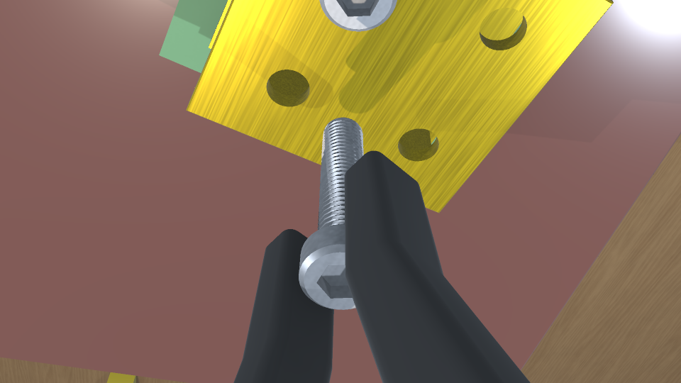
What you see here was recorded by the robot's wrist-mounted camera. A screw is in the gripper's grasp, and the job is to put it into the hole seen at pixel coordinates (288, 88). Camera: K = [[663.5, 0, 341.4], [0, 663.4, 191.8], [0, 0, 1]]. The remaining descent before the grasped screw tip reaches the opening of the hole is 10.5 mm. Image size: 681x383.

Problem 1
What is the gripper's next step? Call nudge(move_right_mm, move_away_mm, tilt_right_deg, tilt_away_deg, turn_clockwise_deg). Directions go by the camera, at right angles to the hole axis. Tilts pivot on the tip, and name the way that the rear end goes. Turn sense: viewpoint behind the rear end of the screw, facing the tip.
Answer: nudge(-14.8, -4.9, 0, 8, 0)
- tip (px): (342, 134)
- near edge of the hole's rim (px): (289, 69)
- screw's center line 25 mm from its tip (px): (342, 189)
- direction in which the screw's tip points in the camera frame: [0.01, -0.55, 0.83]
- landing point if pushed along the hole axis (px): (343, 110)
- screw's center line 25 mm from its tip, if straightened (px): (340, 201)
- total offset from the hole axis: 1.56 cm
